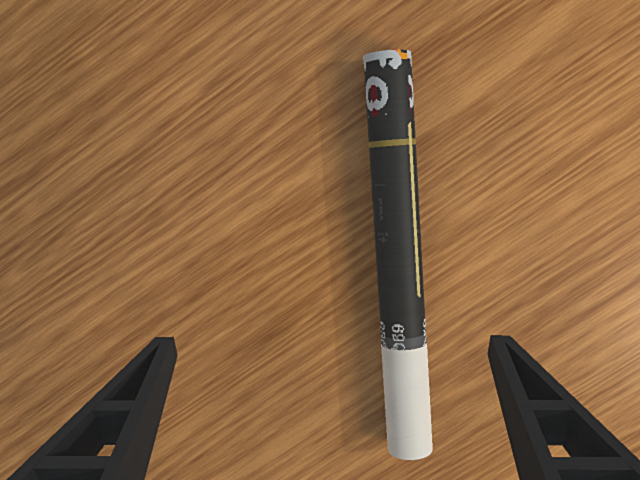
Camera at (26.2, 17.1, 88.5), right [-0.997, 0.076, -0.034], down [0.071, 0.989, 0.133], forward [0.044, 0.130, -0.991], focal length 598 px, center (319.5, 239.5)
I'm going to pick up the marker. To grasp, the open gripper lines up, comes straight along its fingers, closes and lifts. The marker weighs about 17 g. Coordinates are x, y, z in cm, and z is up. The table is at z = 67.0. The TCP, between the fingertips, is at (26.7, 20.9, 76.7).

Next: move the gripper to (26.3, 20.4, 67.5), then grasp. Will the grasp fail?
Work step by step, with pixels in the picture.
Open fingertips: (254, 254) and (434, 252)
Their height above the table: 0.5 cm
Way in: clear.
The fingers overlap it by 1.3 cm from their tips.
Width at the pads: 1.5 cm
Once gripped, the pads press on it head-on.
Weight: about 17 g
Center of mass: (399, 261)
The pads can hold that.
Answer: No

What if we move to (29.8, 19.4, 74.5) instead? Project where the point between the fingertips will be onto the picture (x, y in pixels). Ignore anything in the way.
(199, 264)

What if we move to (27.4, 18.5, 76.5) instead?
(288, 231)

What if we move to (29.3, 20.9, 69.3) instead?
(256, 281)

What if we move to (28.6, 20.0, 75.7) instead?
(243, 296)

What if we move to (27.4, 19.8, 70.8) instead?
(307, 251)

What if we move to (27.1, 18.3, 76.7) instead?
(301, 221)
